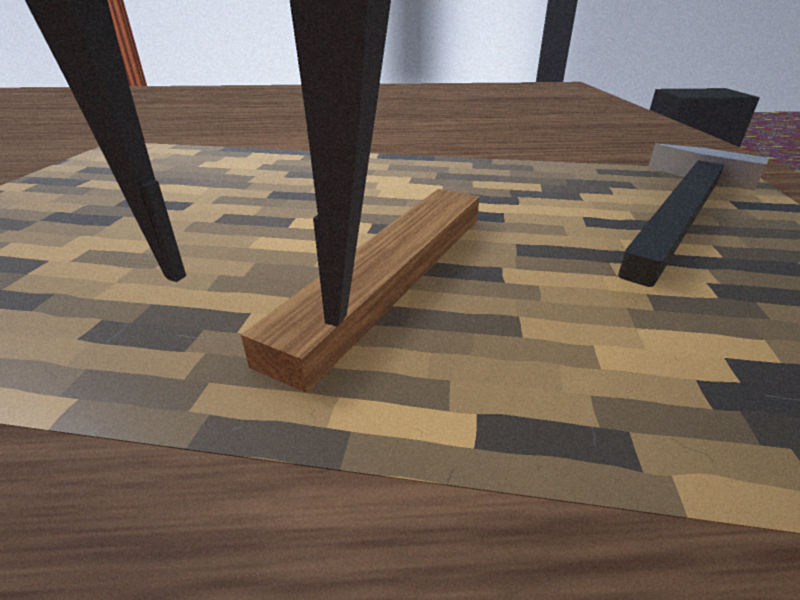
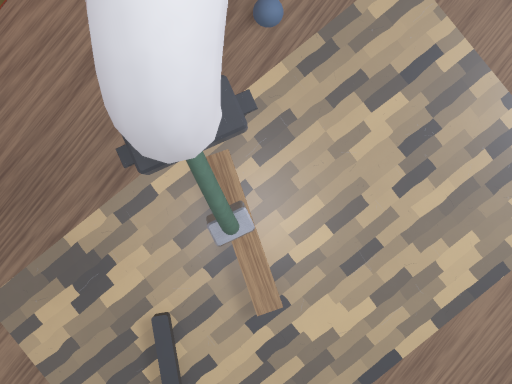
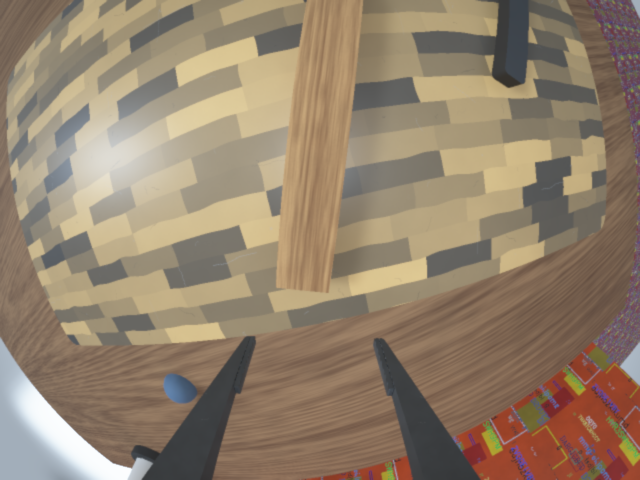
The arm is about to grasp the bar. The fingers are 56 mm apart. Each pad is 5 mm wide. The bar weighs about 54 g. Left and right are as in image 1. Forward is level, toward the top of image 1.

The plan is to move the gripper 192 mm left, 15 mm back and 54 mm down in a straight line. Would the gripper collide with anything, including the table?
Yes
